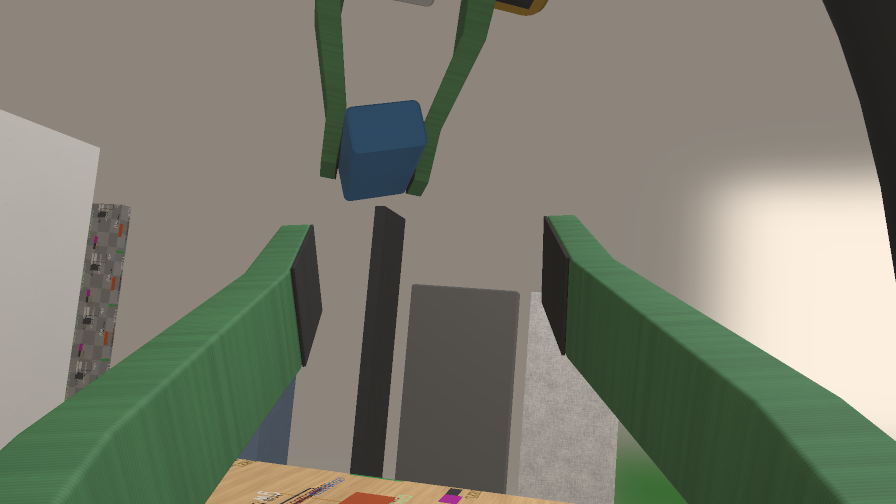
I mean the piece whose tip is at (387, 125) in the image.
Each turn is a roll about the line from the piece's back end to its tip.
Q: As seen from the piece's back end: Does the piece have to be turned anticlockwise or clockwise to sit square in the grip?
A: Anticlockwise
